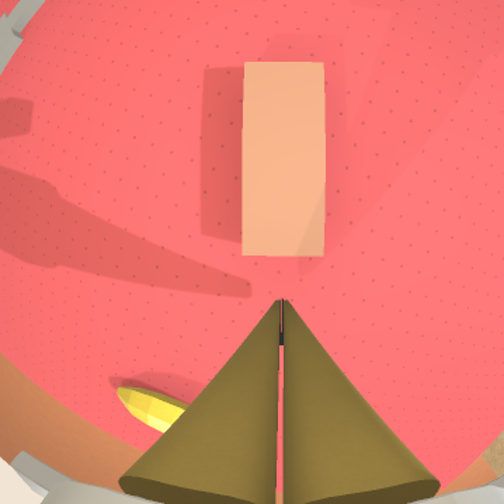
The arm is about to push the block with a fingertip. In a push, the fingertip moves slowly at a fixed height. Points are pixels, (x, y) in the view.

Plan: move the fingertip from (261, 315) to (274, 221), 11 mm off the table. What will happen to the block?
It slides along with almost no turn.

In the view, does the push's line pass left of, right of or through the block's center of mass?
Through it

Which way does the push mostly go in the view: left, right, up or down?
up
